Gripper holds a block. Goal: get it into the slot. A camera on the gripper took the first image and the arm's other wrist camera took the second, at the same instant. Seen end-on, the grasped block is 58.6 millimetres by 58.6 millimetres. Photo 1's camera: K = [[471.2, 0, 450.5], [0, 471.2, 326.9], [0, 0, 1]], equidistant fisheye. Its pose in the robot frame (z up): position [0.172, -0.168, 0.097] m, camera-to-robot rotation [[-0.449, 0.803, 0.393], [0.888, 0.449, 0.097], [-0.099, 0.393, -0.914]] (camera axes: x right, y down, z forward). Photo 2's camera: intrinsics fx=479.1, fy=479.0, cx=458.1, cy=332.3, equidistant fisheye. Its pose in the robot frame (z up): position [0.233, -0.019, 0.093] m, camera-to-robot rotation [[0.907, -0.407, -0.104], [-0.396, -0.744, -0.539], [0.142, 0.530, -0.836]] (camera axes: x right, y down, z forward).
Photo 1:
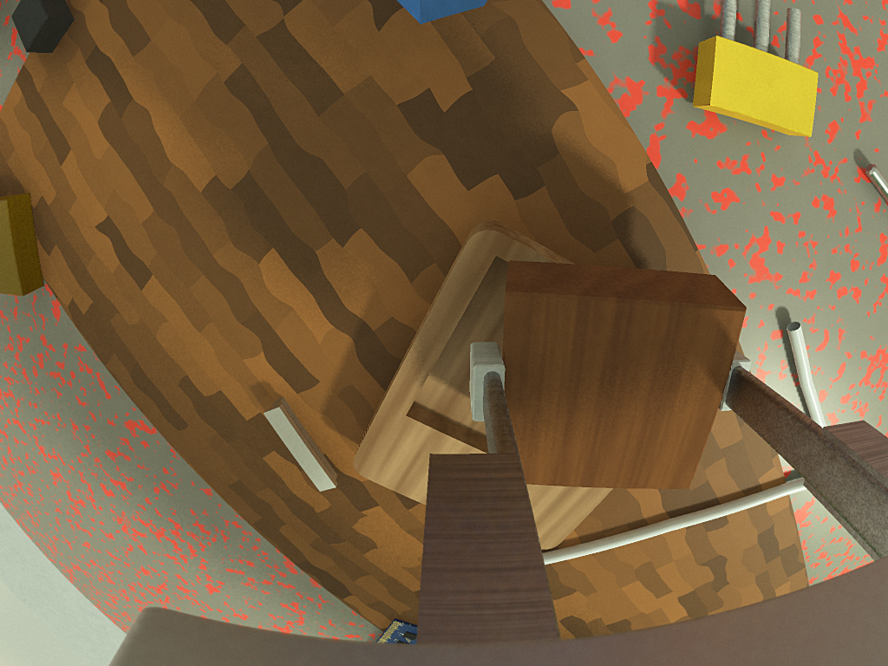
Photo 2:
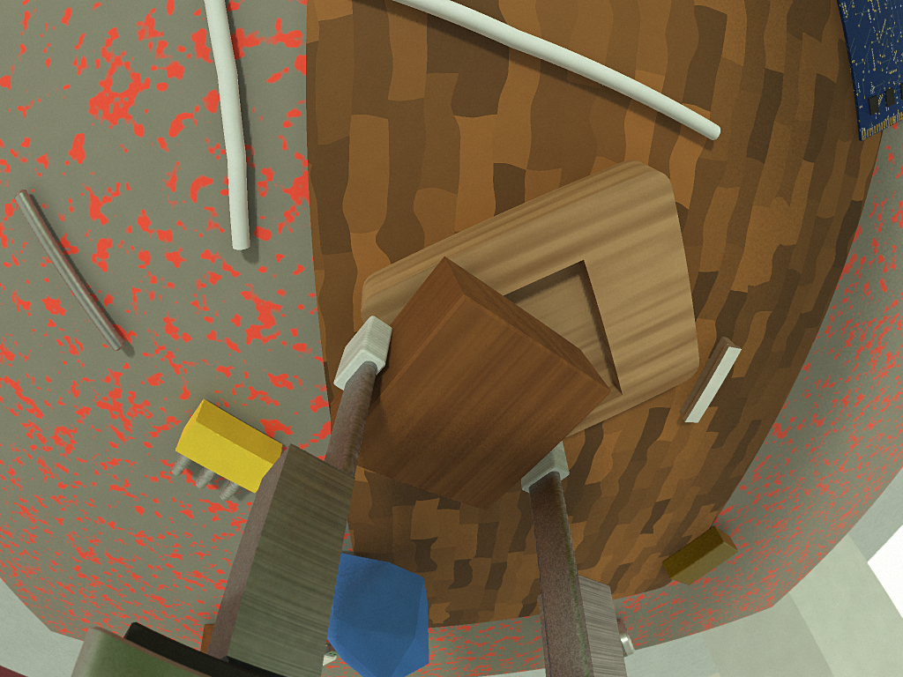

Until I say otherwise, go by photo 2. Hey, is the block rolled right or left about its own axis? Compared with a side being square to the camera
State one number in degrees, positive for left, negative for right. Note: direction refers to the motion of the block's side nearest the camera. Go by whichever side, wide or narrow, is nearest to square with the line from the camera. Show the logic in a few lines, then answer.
Across its leading end, its midline runs from [406, 433] to [517, 308]
Square to the camera, that would run from [374, 405] to [542, 344]
So it's rolled about 35° left
=> 35

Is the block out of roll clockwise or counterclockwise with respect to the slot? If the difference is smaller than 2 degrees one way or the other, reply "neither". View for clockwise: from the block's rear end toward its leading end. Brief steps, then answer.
Across its leading end, its midline runs from [406, 433] to [517, 308]
Matched to the slot, that would run from [379, 413] to [539, 335]
So it's rolled about 27° counterclockwise
=> counterclockwise

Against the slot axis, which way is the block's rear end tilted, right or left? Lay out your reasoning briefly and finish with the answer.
Leading end at [458, 375]
20 mm back along its center line: [474, 416]
If it were straight, that would be at [468, 417]
The difference has a component of 5.2 px right
At about 3.52 px/mm, that's 5.2 / 3.52 = 1.5 mm
Its rear end leans asin(1.5 / 20) = 4° that way, so its leading end points left
=> right

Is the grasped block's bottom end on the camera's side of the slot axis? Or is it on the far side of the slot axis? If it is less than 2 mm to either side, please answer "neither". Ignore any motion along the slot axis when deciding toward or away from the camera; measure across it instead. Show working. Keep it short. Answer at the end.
Photo 2: leading end at [458, 375], slot at [524, 372]
Photo 1: leading end at [603, 360], slot at [534, 386]
Let g be the gap along the axis, d the offset away from photo 2's camera, and s the offset to the right in photo 2
s ≈ -20.5 mm
In photo 2 it looks -7.1 mm out along the axis: 0.65 g + 0.76 d + 0.08 s = -7.1
In photo 1 it looks -5.1 mm out along the axis: 0.51 g - 0.6 d + 0.62 s = -5.1
Solving: g = 3.2 mm, d = -9.9 mm
=> camera's side
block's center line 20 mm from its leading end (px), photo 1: [612, 398]
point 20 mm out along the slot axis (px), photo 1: [538, 423]
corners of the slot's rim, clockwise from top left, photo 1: [496, 255], [666, 351], [560, 485], [405, 415]
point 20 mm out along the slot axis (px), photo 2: [540, 411]
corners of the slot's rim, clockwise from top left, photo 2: [400, 342], [583, 259], [622, 395], [475, 459]
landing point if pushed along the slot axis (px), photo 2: [457, 369]
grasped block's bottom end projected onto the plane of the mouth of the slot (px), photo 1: [601, 355]

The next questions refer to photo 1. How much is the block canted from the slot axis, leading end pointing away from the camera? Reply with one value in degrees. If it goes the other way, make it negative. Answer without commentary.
-2

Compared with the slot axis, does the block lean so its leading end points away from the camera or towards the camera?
towards
